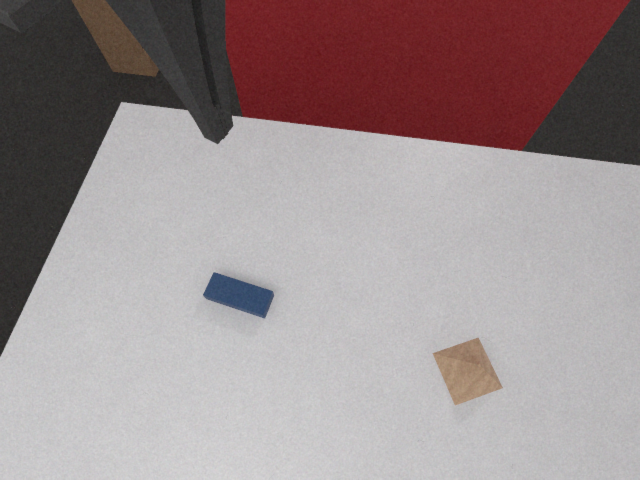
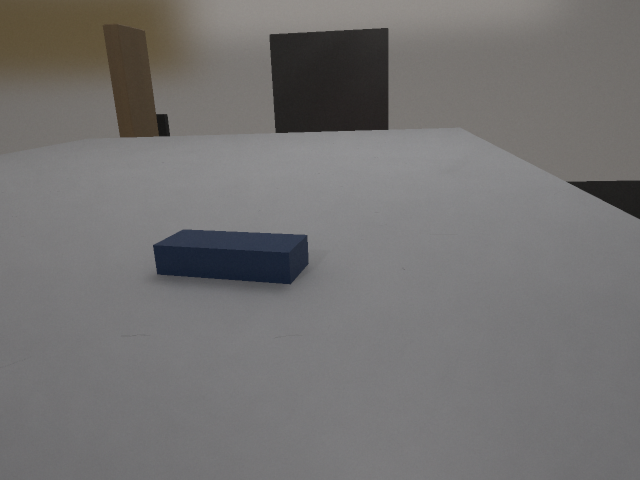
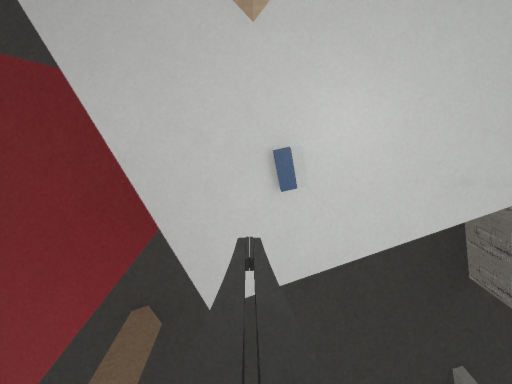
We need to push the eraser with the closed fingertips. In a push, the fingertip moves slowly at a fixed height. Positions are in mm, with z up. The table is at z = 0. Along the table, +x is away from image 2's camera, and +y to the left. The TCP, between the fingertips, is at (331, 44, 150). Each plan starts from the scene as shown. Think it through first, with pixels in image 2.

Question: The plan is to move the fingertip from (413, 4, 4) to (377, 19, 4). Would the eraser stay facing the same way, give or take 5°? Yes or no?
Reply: Center of mass: (232, 254)
Path: (315, 230) to (274, 258)
Looking along the push, its line passes 15 mm left of the center of mass.
Pushing on the left turns it clockwise.
Answer: No

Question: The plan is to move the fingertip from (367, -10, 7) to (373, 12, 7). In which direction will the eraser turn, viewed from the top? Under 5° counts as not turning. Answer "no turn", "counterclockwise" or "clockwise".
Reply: Center of mass: (232, 254)
Path: (353, 259) to (291, 255)
The line of the push goes through the center of mass.
That leaves almost no lever to turn it.
Answer: no turn
